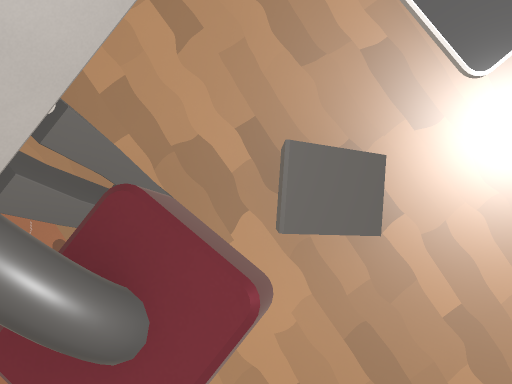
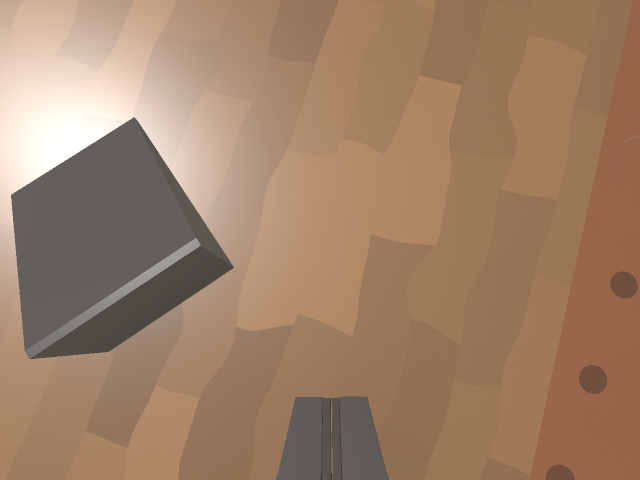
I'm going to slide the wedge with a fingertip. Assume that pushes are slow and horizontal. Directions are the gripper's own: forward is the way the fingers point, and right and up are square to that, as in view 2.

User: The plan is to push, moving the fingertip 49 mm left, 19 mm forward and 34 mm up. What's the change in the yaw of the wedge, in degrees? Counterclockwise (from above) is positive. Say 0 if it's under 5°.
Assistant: 0
